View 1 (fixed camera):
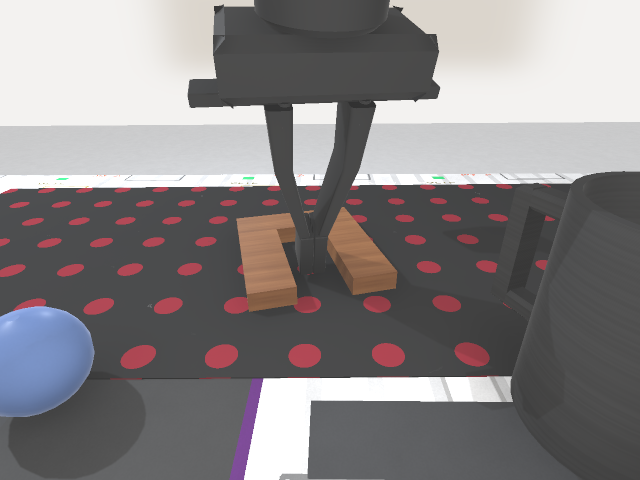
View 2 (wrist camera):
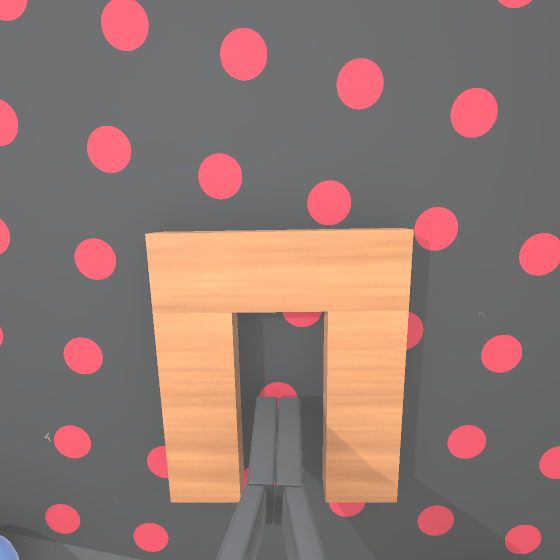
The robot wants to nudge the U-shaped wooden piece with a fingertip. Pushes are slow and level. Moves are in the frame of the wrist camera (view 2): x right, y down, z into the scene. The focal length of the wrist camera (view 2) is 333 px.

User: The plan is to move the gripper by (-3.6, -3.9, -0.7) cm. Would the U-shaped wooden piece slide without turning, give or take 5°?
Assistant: No.

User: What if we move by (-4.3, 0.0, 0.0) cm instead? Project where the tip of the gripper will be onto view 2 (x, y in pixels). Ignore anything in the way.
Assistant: (169, 417)

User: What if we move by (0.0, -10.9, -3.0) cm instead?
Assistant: (276, 97)

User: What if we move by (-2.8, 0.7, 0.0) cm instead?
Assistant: (205, 434)

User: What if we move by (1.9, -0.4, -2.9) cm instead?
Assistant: (340, 441)
